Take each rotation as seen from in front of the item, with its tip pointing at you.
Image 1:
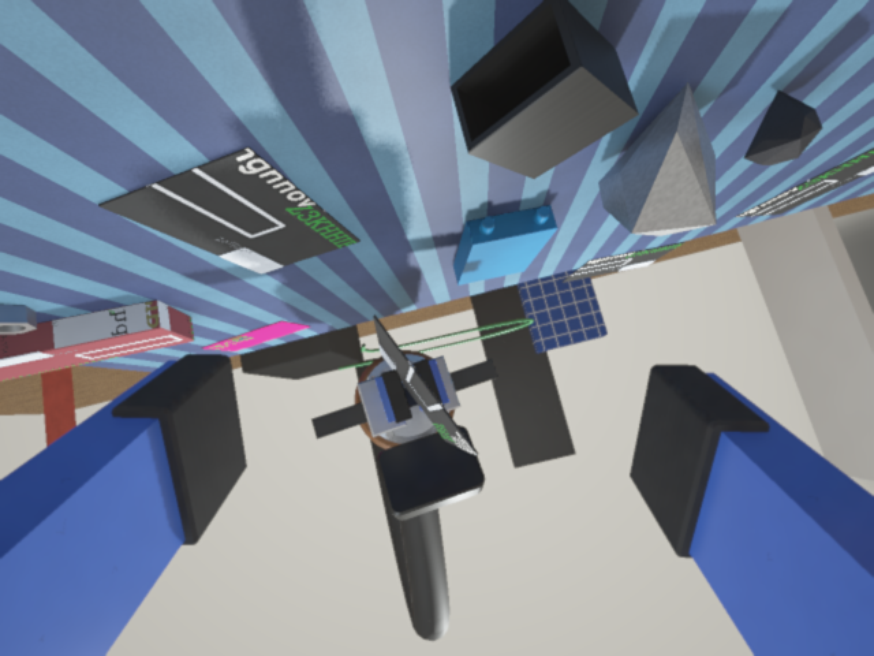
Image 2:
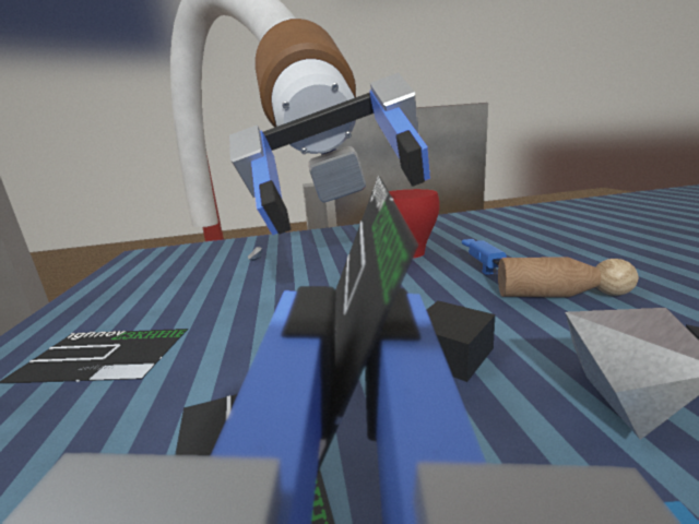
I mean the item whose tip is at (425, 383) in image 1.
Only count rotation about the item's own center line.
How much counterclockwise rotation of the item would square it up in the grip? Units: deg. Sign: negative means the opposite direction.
-19

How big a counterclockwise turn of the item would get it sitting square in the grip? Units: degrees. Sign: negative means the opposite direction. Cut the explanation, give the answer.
-19
